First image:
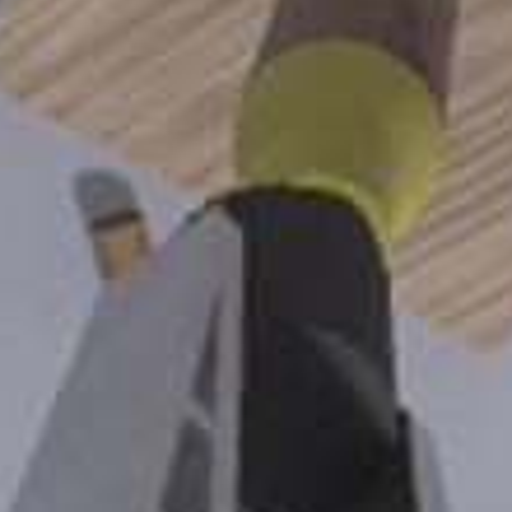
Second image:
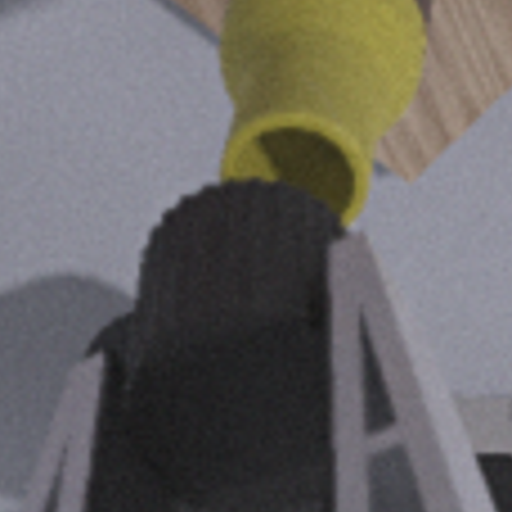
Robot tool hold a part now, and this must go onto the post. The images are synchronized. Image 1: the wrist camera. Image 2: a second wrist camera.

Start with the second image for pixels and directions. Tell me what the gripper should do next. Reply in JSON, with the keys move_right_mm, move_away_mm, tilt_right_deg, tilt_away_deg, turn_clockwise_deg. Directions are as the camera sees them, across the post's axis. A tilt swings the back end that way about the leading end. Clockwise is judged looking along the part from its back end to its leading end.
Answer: {"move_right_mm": 1.8, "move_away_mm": -2.0, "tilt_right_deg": -6, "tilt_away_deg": 5, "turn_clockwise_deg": 0}
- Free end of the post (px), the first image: [313, 245]
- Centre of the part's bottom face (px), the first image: [274, 285]
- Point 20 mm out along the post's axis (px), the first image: [289, 344]
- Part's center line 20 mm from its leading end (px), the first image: [271, 421]
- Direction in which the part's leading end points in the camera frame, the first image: [0.01, -0.42, 0.91]
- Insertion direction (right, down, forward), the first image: [0.10, -0.33, 0.94]
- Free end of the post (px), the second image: [293, 181]
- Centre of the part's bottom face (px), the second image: [250, 276]
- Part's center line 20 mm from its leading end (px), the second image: [247, 408]
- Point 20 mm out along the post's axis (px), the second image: [265, 312]
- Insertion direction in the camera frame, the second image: [0.12, -0.49, 0.86]
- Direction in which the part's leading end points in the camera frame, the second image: [0.01, -0.42, 0.91]
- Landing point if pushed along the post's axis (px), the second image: [269, 195]
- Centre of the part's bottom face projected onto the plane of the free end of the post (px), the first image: [290, 224]

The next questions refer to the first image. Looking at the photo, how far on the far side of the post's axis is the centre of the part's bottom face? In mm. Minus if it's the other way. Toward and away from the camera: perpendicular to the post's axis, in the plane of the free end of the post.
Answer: -1.3

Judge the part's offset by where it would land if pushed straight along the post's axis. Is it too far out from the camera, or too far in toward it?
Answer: Too far in toward the camera, 1.3 mm.
